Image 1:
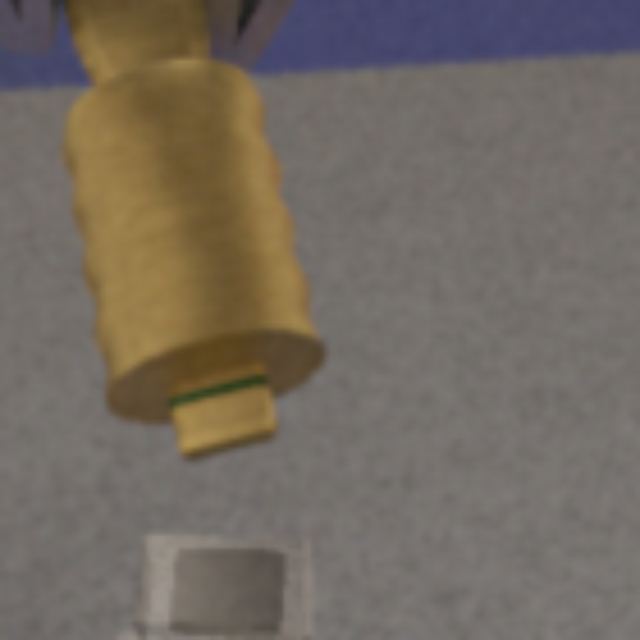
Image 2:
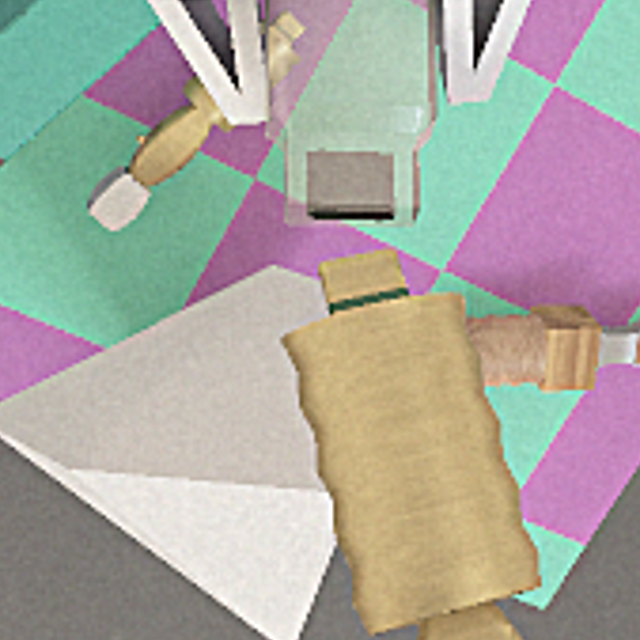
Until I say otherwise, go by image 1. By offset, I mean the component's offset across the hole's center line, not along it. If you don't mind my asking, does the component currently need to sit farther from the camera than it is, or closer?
farther
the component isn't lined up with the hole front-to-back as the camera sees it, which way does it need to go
back, away from the camera
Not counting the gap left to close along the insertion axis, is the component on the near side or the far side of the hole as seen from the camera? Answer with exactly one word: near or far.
near
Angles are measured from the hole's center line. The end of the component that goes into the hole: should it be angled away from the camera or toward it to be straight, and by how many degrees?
Away from the camera, 2°
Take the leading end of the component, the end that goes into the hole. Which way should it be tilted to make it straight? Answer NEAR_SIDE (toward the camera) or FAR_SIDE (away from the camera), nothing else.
FAR_SIDE
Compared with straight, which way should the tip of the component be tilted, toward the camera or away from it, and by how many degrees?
Away from the camera, 2°
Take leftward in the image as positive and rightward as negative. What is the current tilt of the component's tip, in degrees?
-15°
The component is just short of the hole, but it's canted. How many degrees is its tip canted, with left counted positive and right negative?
-15°
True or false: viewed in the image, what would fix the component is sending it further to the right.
True
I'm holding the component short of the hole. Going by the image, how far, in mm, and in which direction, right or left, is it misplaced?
0.6 mm, left
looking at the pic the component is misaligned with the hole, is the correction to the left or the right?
to the right
